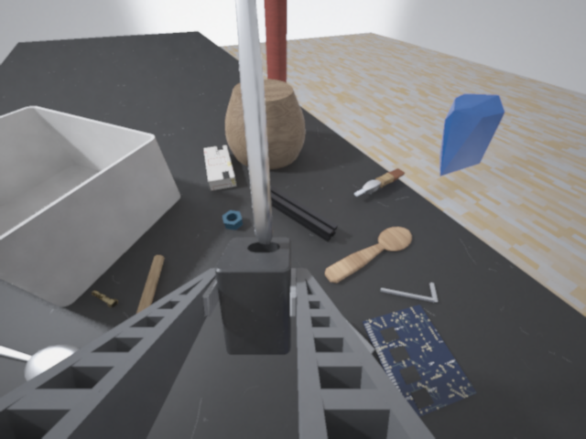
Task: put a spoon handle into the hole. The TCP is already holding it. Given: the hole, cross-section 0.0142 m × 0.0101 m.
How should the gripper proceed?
Twist the spoon handle 24.9° counterclockwise, as seen from its rear end. Then guide it straight in.
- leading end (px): (264, 242)
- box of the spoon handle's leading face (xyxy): [259, 240, 270, 244]
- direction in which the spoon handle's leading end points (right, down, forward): [0.02, 0.92, 0.38]
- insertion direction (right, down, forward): [0.00, 0.93, 0.36]
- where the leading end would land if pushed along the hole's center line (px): (264, 246)
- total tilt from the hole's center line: 2.0°
